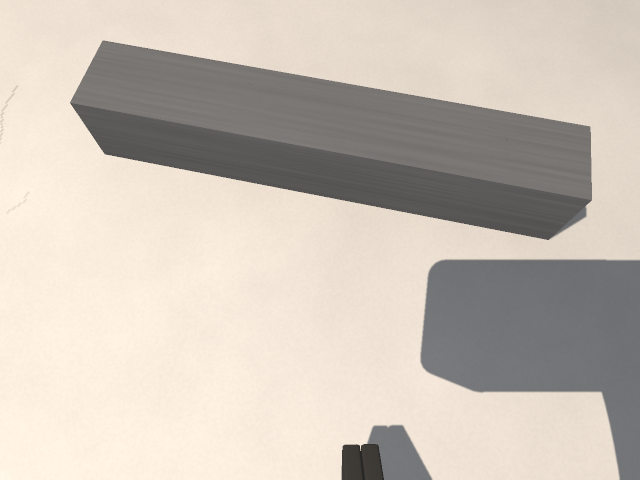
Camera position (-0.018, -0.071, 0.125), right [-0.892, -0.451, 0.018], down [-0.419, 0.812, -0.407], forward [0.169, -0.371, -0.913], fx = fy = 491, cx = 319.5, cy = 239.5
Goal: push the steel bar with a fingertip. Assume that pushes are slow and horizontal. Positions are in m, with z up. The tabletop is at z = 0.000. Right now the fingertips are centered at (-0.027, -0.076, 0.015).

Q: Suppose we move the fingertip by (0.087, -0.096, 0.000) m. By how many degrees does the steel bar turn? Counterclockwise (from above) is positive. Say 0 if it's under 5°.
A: -35

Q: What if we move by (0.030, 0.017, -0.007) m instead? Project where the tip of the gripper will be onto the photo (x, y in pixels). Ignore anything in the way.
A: (196, 465)
